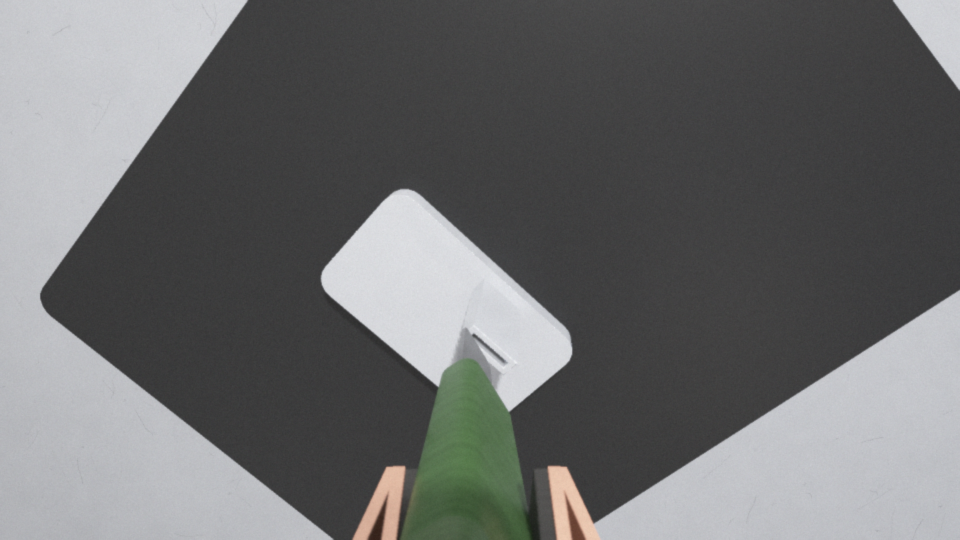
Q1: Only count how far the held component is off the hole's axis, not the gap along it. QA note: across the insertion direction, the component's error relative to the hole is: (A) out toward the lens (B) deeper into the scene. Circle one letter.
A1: A

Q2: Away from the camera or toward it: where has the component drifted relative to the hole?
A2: Toward it

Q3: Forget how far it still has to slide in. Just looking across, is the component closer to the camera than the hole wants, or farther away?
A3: closer

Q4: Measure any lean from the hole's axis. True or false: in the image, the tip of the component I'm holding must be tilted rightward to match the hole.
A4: True

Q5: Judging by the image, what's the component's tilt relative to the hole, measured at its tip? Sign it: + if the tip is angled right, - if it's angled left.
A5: -3°

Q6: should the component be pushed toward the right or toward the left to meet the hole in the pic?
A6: toward the right

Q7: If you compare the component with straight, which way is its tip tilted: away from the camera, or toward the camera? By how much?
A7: Away from the camera, 18 degrees

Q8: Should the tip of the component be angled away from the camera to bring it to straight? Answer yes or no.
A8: no

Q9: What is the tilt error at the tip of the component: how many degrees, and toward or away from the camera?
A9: 18° away from the camera

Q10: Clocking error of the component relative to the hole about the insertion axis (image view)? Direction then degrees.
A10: CW 15 deg

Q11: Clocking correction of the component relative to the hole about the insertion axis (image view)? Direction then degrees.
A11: CCW 15 deg
